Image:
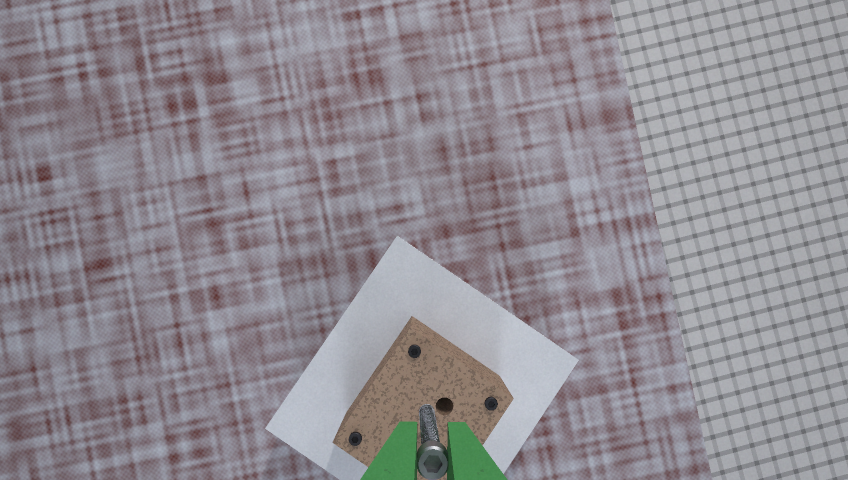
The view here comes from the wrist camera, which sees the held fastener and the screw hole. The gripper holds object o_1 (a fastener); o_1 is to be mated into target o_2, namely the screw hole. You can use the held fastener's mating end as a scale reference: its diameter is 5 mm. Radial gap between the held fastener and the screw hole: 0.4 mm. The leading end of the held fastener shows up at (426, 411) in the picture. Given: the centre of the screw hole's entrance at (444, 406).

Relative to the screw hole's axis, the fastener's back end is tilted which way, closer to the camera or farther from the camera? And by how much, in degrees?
closer, 2 degrees
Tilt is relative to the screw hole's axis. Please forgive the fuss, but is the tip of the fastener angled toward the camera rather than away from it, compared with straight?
No
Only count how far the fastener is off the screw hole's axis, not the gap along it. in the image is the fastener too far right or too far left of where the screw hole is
too far left
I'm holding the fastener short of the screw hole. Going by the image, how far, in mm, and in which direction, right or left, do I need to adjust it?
5.8 mm, right
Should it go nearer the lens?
No
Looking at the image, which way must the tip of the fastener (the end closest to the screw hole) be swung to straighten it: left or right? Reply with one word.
right
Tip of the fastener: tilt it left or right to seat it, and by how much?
Right by 2°
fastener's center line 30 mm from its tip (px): (431, 449)
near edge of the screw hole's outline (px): (443, 397)
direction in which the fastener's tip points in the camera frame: [-0.04, 0.06, 1.00]
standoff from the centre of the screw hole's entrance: 7.2 mm
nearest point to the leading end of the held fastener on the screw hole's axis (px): (445, 414)
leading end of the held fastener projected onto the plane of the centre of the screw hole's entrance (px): (426, 403)
